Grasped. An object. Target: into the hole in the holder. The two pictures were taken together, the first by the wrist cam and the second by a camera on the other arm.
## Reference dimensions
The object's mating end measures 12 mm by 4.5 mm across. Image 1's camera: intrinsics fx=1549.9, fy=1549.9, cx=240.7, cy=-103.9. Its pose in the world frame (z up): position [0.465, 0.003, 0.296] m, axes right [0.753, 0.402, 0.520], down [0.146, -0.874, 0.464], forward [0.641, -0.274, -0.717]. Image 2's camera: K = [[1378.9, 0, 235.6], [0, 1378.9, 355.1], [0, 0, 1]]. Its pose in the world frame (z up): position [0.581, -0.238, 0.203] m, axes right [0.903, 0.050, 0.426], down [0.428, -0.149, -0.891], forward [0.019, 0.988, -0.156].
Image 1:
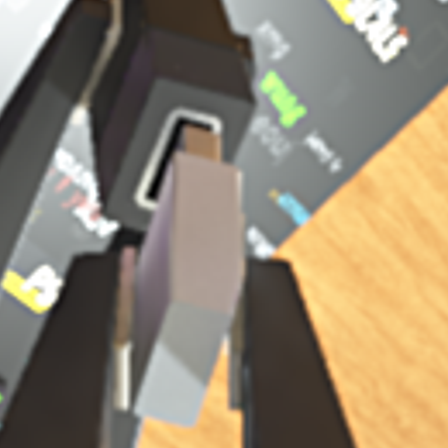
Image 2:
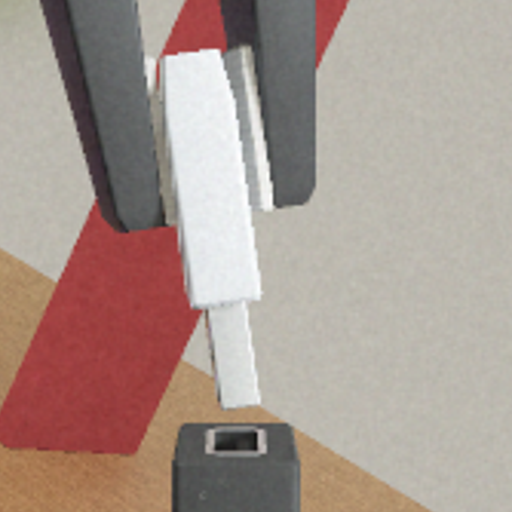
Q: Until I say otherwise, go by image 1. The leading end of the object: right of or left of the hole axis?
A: Right

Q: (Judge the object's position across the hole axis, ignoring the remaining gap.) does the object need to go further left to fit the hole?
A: yes

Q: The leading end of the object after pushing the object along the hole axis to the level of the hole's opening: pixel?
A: (184, 151)

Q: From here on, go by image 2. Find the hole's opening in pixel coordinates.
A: (236, 441)

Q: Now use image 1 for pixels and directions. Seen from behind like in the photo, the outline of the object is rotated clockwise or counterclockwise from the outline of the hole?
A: counterclockwise

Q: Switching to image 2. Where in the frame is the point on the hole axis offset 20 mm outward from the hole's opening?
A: (236, 269)

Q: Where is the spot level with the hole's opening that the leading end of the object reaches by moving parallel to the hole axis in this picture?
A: (237, 438)

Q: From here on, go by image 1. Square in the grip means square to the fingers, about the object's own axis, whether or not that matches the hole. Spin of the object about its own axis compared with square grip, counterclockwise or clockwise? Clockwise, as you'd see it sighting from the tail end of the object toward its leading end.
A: Clockwise

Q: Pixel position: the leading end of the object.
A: (188, 171)

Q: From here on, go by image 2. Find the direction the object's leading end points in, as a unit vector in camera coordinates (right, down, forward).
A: [0.14, 0.98, 0.14]

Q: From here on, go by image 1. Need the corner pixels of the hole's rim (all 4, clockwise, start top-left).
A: (176, 114), (215, 124), (180, 208), (142, 199)

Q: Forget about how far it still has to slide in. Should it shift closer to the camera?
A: No

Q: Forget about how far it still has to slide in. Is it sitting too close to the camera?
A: Yes

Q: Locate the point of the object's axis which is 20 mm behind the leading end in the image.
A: (185, 258)

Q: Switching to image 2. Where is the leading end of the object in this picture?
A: (237, 399)

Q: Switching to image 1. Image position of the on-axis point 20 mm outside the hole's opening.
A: (198, 253)

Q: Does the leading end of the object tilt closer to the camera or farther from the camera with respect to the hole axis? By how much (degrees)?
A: 4° farther

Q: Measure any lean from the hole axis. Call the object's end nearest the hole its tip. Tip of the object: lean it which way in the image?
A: Left

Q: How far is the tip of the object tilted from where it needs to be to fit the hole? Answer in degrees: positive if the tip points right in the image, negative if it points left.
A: +7°

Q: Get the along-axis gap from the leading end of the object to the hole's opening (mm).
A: 4.6

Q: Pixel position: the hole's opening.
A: (178, 162)
